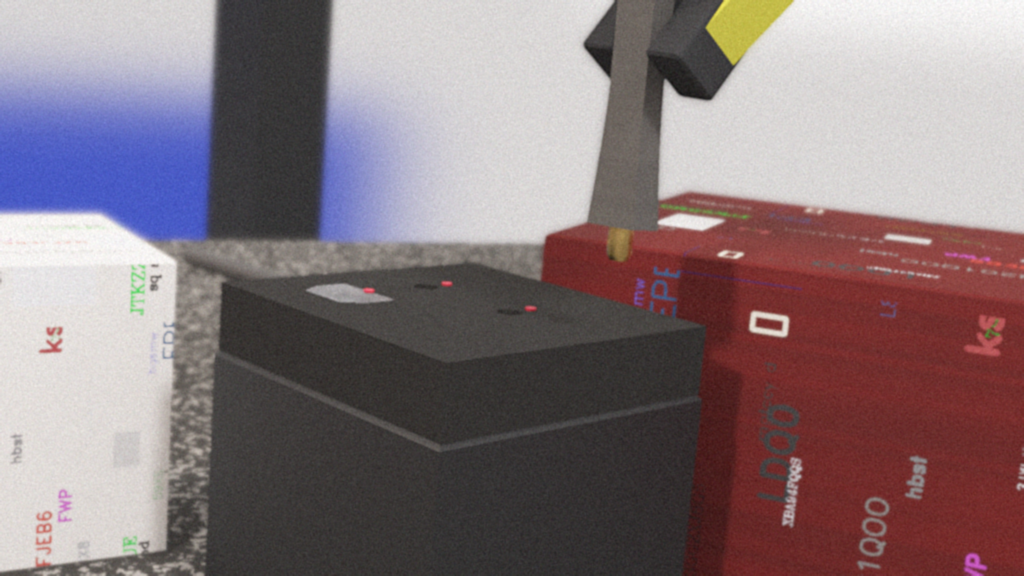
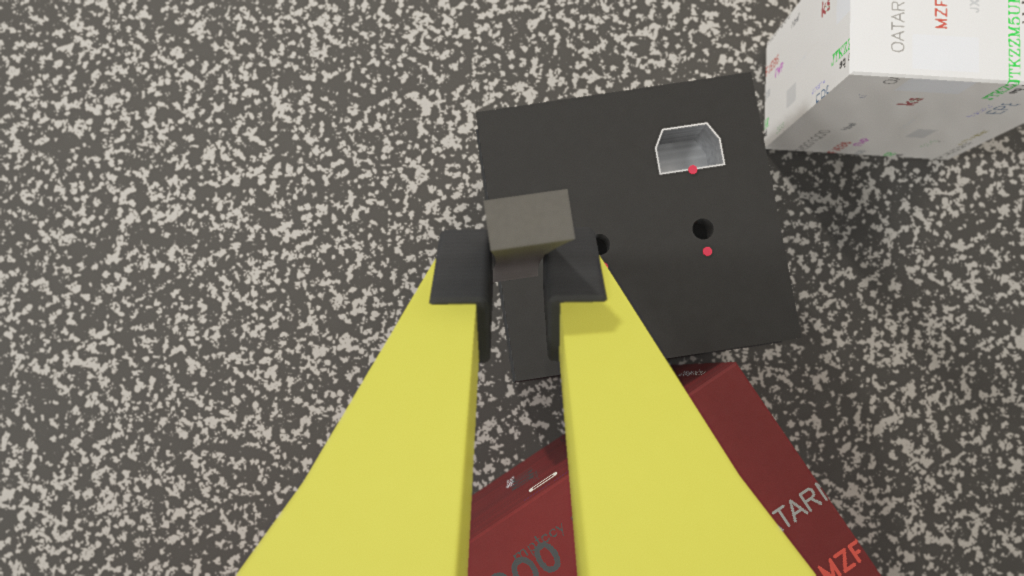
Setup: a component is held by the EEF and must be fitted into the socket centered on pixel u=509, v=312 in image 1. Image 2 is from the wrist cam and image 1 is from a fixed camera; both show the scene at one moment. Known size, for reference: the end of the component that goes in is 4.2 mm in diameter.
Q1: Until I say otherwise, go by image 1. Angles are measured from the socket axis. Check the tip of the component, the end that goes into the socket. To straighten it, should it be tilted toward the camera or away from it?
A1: Away from it

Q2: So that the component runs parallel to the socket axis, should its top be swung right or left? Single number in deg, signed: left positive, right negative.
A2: 1

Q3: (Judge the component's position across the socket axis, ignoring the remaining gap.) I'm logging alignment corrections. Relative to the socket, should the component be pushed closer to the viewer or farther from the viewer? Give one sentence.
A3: It should be pushed farther from the viewer.

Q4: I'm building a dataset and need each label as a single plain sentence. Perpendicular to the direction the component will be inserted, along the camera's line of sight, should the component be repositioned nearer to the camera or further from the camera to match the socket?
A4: It should be repositioned further from the camera.
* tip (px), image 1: (618, 260)
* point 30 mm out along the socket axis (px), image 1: (523, 145)
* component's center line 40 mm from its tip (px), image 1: (643, 20)
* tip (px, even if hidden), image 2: (507, 266)
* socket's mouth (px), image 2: (599, 244)
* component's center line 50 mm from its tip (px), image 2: (522, 234)
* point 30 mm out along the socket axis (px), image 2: (618, 218)
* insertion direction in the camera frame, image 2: [0.00, 0.10, 0.99]
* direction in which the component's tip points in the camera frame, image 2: [-0.04, 0.06, 1.00]
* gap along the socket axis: 1.32 cm
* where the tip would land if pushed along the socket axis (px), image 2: (507, 274)
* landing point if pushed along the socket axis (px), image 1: (610, 336)

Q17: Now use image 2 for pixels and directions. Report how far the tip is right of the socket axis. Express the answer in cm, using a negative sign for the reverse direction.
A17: -2.06

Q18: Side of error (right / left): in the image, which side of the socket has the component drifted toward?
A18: Left
